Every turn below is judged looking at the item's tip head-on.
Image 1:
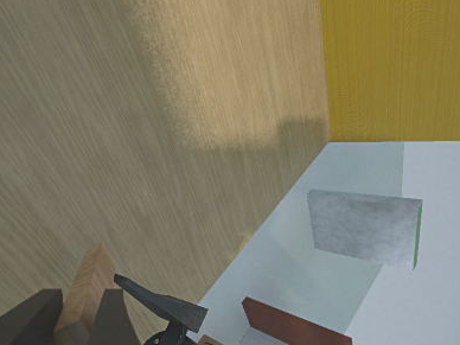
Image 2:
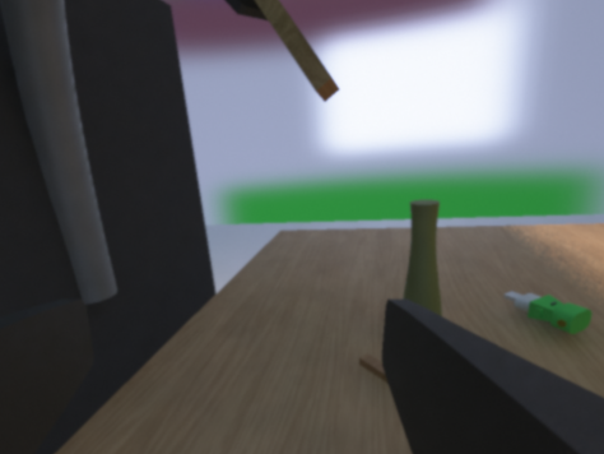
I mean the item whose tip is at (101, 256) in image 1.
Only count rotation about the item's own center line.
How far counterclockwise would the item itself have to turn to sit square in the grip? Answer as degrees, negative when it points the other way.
28

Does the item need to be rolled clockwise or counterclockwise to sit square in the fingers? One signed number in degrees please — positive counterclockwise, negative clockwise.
28

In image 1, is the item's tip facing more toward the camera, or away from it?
Away
